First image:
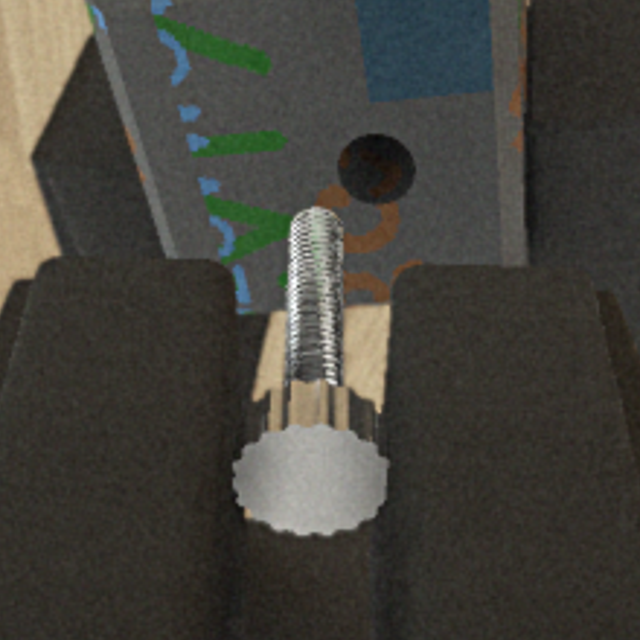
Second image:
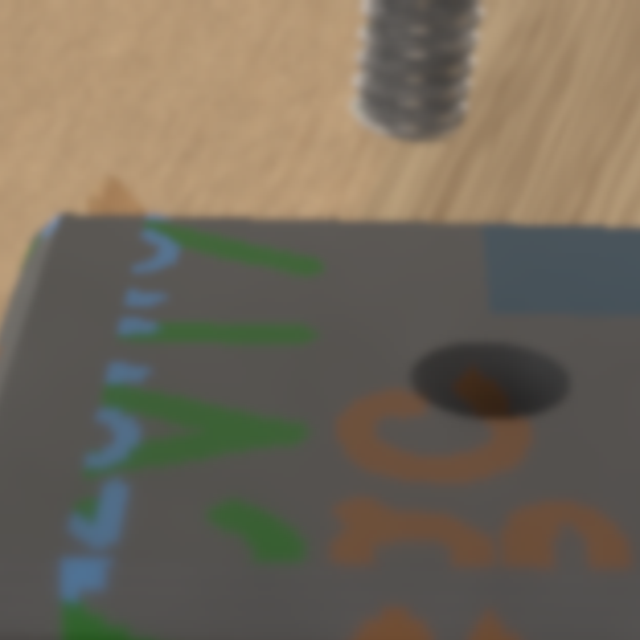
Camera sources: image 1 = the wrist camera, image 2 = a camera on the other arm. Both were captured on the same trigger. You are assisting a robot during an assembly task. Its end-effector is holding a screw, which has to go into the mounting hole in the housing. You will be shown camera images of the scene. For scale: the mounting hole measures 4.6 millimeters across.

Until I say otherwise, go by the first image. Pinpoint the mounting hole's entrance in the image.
(376, 170)
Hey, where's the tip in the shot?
(316, 229)
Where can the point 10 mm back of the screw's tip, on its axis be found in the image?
(314, 348)
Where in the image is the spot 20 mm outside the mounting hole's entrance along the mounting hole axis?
(334, 403)
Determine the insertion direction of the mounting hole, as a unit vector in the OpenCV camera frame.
[0.14, -0.77, 0.62]
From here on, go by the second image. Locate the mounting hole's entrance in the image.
(490, 379)
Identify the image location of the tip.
(407, 119)
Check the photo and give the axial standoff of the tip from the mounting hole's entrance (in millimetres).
6.5
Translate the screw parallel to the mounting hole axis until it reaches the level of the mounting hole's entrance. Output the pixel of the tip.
(399, 366)
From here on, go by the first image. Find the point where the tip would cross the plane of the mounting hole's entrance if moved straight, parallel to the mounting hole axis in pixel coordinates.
(331, 164)
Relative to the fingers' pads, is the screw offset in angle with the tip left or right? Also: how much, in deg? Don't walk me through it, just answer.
0.0 deg
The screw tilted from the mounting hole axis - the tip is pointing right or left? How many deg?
6.8 deg left
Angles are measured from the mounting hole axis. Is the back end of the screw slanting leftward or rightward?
It slants rightward.
